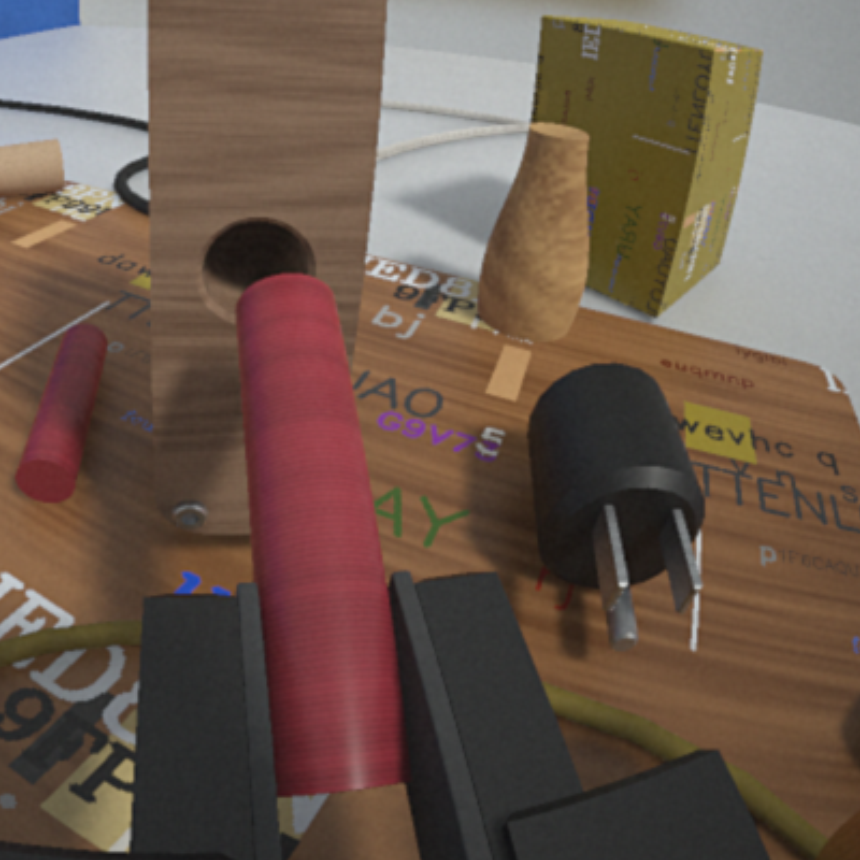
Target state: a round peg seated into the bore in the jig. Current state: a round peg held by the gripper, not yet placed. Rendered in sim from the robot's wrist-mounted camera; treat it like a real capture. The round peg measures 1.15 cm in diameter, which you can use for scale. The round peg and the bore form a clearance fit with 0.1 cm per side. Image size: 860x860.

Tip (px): (285, 308)
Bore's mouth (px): (256, 273)
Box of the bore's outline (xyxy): [202, 223, 309, 320]
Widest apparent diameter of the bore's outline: 108 px
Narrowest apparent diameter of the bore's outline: 96 px
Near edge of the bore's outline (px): (244, 225)
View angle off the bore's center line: 27°
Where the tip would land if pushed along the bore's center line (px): (275, 273)
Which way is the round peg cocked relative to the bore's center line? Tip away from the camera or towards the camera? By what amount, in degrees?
20° towards
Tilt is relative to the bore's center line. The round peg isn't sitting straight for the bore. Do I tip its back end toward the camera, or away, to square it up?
Toward
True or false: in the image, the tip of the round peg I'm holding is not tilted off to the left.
True
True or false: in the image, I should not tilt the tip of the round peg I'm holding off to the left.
False
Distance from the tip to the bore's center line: 2 mm
